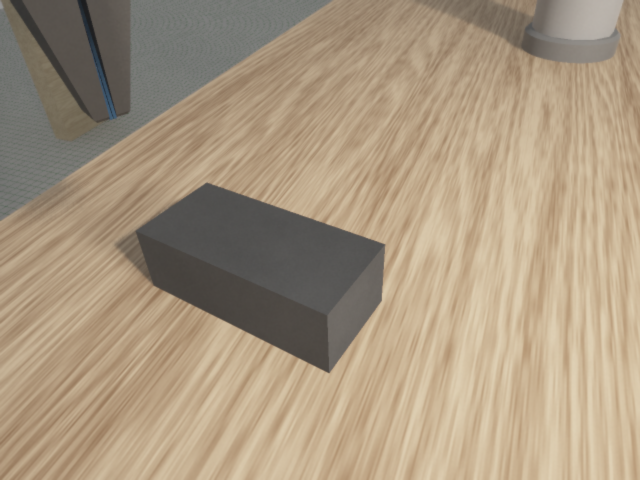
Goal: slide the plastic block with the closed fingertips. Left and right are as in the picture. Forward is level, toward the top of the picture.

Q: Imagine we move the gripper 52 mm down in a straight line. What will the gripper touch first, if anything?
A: Nothing
